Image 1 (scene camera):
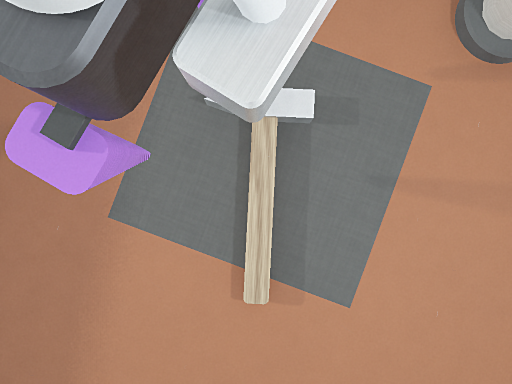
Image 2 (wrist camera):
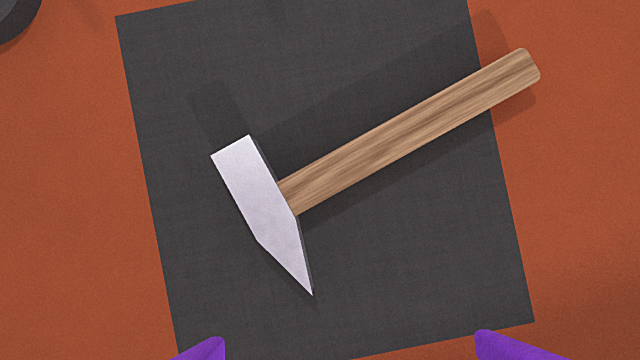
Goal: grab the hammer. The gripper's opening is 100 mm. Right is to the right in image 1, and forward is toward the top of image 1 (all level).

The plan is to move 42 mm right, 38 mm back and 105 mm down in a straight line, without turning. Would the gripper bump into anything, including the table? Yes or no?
Yes
